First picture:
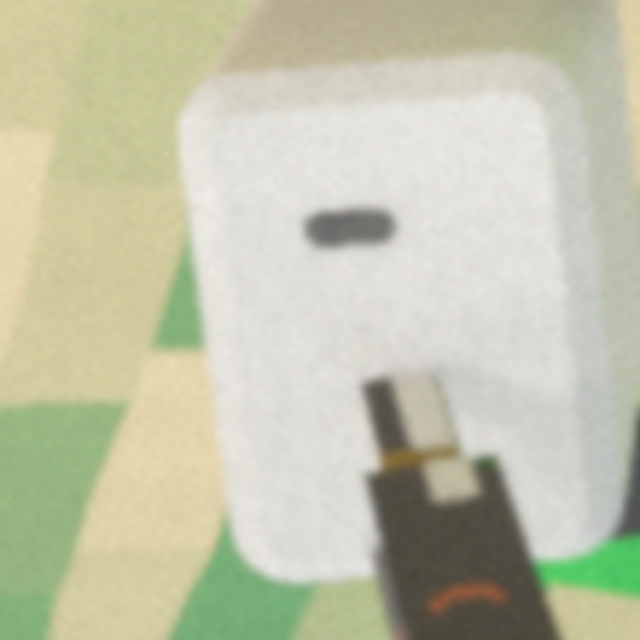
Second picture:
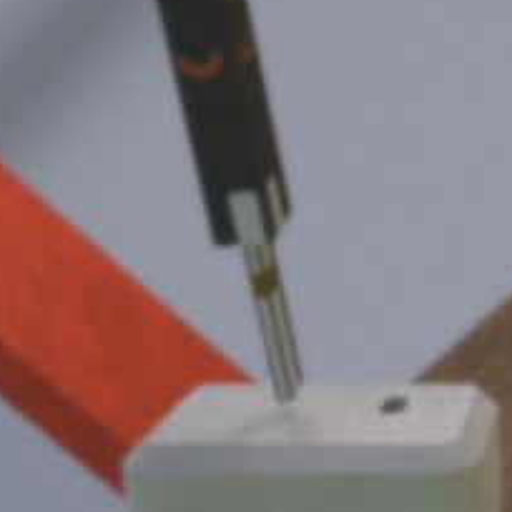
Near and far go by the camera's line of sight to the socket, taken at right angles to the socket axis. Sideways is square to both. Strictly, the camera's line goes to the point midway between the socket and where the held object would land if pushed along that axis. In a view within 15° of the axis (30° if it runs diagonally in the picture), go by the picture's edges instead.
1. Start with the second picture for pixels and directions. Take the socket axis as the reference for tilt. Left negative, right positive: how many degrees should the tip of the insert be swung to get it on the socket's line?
-8°

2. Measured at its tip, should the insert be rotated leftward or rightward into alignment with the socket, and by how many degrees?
Leftward, 8°

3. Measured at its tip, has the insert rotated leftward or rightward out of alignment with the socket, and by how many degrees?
Rightward, 8°

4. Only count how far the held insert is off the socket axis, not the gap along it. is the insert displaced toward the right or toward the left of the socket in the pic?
toward the left

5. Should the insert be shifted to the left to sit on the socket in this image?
No

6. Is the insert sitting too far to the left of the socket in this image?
Yes

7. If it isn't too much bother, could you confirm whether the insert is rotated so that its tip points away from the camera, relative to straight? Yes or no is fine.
Yes

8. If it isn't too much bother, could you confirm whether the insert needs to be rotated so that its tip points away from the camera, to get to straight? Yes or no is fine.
No
